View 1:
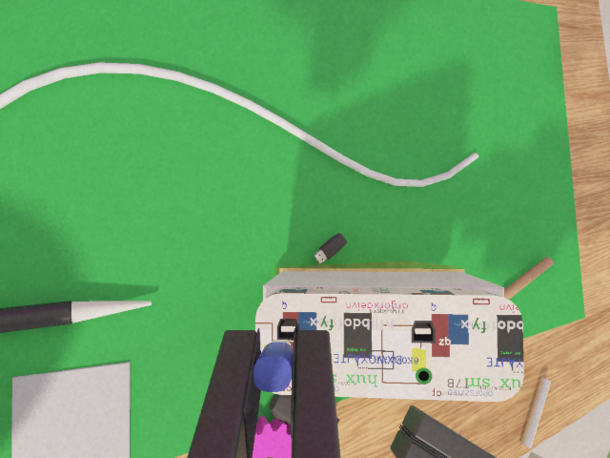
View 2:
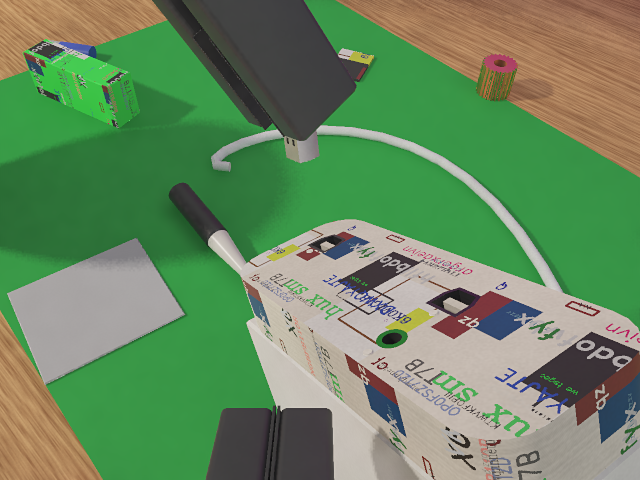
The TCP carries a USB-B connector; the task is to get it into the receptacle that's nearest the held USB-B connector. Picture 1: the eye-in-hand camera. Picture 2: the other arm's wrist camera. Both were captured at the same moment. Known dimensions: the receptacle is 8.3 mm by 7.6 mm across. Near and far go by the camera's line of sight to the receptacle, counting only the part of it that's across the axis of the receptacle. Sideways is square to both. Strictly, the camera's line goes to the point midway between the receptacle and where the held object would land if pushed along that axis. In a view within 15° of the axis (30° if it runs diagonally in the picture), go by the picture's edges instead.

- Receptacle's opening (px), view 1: (288, 329)
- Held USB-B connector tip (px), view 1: (280, 350)
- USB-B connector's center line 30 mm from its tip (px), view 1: (274, 369)
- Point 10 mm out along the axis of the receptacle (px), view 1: (285, 335)
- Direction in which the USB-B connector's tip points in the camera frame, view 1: [0.00, 0.14, 0.99]
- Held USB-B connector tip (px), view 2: (304, 157)
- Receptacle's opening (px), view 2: (327, 242)
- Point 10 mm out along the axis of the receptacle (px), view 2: (319, 213)
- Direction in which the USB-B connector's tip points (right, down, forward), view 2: [0.11, 0.90, 0.42]
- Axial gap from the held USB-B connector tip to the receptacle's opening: 28.5 mm
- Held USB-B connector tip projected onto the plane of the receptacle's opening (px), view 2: (328, 243)
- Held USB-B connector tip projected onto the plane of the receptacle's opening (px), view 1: (290, 330)

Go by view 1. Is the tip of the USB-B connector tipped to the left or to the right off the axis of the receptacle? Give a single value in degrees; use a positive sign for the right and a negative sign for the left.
-2

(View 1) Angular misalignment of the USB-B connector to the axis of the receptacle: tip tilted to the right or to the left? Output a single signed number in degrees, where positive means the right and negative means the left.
-2

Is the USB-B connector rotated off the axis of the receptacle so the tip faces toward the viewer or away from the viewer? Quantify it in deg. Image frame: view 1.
Away, 8 deg

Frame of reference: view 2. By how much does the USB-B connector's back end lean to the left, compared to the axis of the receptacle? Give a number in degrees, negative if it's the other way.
-8

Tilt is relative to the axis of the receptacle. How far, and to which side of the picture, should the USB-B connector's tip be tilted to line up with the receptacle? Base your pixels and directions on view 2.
8° to the right
